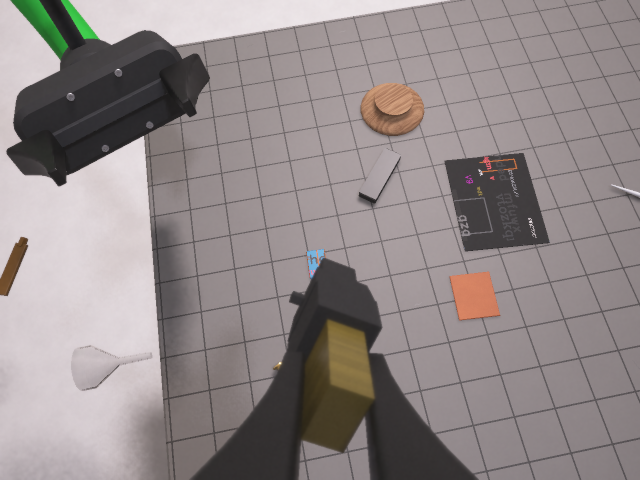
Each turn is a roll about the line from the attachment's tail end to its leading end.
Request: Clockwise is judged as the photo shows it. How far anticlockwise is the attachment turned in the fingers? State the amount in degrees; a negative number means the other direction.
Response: -22
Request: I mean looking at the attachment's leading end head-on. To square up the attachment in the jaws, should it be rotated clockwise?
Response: yes
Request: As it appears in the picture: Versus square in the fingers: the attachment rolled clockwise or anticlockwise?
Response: clockwise
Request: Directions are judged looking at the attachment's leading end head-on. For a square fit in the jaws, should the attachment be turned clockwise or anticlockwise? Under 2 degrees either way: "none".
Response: clockwise
